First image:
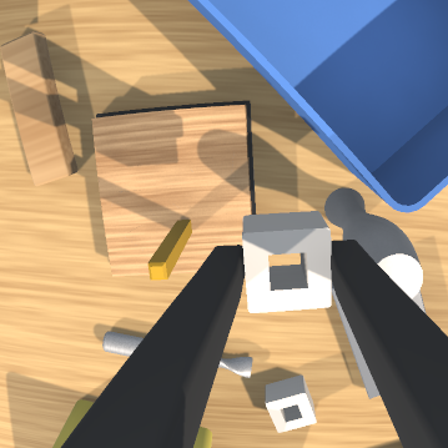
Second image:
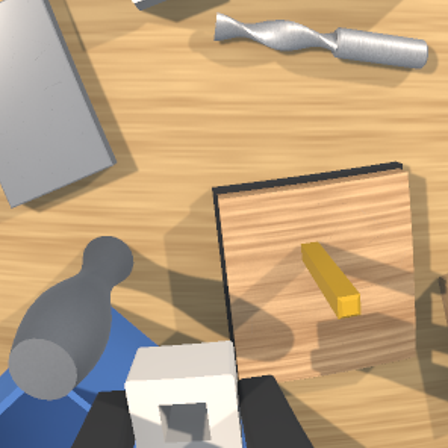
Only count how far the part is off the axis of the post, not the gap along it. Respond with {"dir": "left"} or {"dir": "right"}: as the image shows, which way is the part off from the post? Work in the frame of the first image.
{"dir": "right"}

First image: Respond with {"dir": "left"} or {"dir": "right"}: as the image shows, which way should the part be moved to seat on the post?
{"dir": "left"}

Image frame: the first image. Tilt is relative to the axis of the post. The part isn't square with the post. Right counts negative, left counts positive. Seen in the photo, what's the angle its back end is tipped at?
-2°

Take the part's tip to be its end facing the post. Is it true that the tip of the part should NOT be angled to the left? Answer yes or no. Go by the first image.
yes

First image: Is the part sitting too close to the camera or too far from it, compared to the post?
Too close

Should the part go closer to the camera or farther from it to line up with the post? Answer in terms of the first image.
Farther
